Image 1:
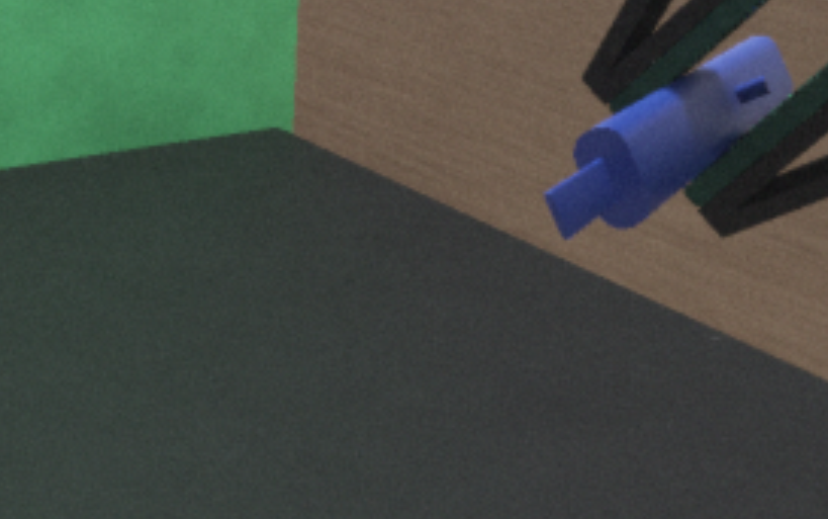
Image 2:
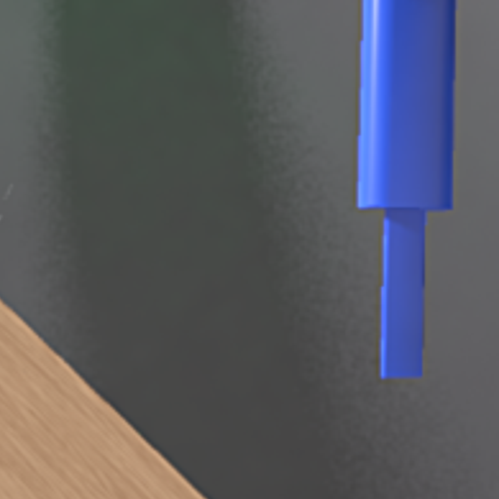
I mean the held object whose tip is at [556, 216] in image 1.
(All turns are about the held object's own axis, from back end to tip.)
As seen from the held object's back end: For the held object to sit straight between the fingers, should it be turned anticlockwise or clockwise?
clockwise
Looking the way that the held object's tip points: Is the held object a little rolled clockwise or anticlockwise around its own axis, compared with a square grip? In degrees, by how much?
18° anticlockwise
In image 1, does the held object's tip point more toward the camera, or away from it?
toward
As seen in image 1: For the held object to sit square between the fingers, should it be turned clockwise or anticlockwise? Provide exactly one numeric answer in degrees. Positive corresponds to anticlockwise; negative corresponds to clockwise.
18
